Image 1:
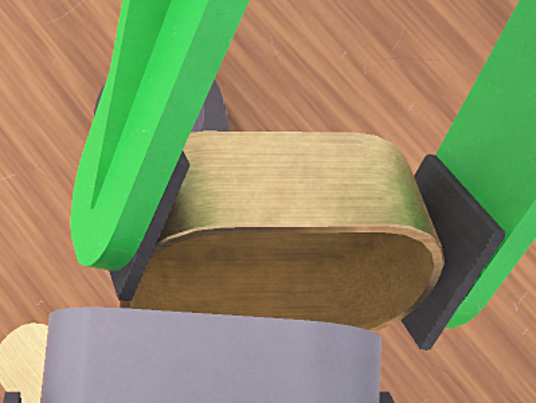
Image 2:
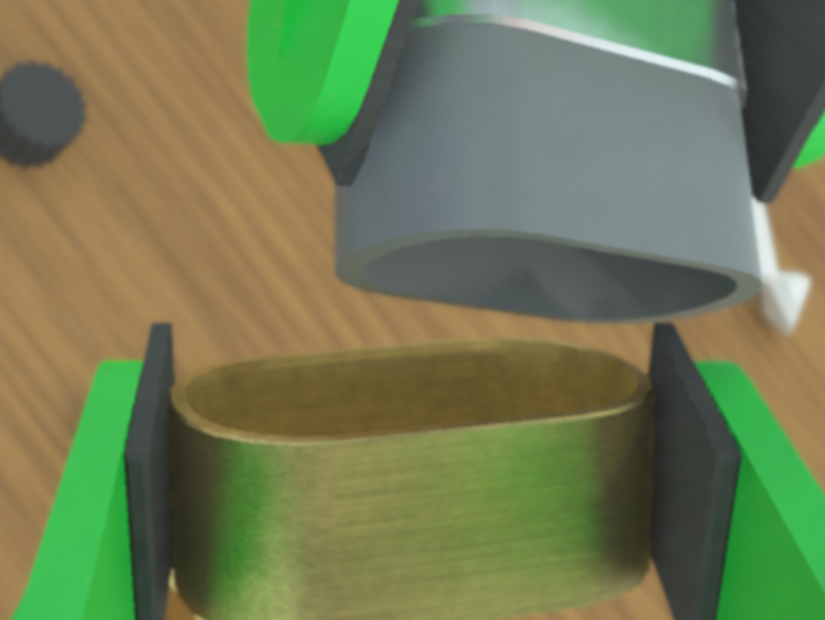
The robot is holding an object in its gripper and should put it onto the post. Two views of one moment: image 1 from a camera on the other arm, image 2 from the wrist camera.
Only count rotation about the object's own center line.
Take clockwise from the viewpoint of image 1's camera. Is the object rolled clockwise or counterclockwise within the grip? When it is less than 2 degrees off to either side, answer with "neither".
Counterclockwise
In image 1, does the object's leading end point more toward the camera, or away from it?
Toward
